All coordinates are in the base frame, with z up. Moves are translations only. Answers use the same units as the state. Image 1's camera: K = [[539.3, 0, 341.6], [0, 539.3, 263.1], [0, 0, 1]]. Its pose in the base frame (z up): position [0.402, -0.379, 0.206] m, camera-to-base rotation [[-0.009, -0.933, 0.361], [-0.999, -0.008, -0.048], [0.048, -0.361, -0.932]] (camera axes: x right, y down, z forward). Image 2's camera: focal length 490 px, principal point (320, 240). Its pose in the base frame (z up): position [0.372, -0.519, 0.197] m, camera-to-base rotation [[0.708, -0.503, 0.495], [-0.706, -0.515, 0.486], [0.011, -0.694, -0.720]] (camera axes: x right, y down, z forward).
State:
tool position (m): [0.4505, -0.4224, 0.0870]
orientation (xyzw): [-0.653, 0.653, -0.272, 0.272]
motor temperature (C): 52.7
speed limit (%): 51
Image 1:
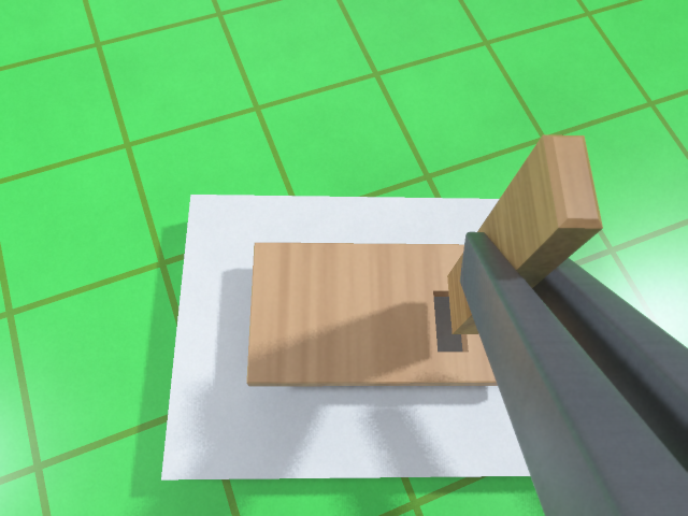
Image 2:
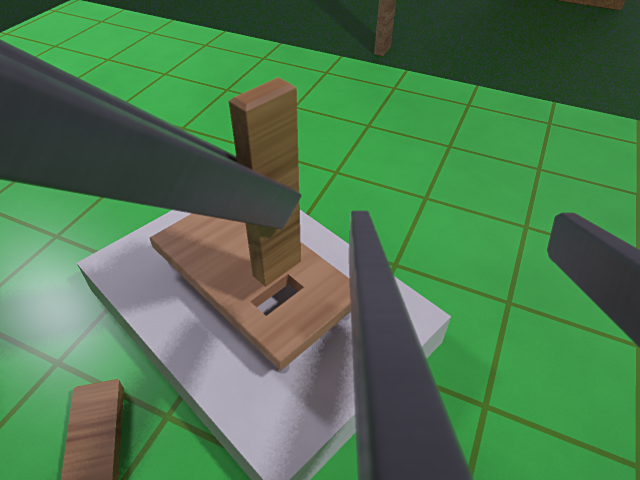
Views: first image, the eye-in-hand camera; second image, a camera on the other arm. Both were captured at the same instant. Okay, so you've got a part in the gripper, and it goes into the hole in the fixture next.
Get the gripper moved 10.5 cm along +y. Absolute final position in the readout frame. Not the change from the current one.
[0.4505, -0.3174, 0.0870]
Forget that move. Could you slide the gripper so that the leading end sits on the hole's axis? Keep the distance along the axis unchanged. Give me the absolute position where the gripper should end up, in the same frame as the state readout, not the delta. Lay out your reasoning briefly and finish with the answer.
Now at [0.4505, -0.4224, 0.0870]
Move by [-0.0009, 0.0000, 0.0000]
x: 0.4505 - 0.0009 = 0.4496
y: -0.4224 + 0.0000 = -0.4224
z: 0.0870 + 0.0000 = 0.0870
Answer: [0.4496, -0.4224, 0.0870]
